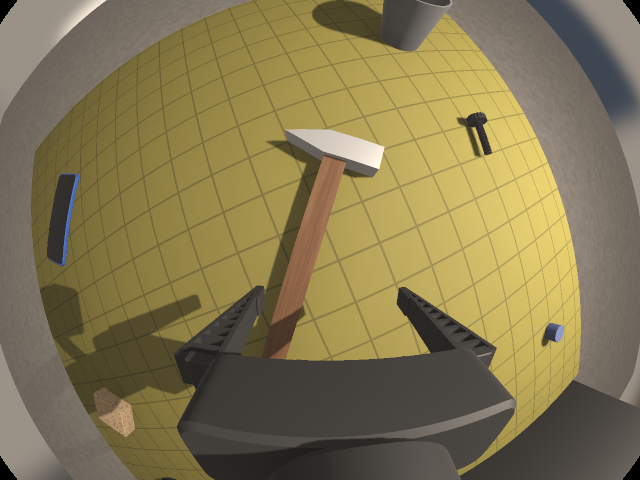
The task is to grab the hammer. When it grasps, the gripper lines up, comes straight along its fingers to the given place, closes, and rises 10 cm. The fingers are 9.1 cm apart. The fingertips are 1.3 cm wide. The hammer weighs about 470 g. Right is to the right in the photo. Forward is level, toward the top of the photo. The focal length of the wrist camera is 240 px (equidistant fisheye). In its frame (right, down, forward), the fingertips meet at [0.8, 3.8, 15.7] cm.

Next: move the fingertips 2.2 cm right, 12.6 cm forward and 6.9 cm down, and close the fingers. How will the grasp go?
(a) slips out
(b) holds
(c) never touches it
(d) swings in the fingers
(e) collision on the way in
b

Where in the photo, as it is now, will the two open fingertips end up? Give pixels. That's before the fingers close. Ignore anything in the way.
[303, 155] and [391, 160]

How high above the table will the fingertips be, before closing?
1.2 cm

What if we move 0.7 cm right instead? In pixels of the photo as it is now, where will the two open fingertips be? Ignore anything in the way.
[274, 295] and [406, 295]

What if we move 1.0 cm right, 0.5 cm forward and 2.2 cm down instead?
[283, 283] and [400, 283]
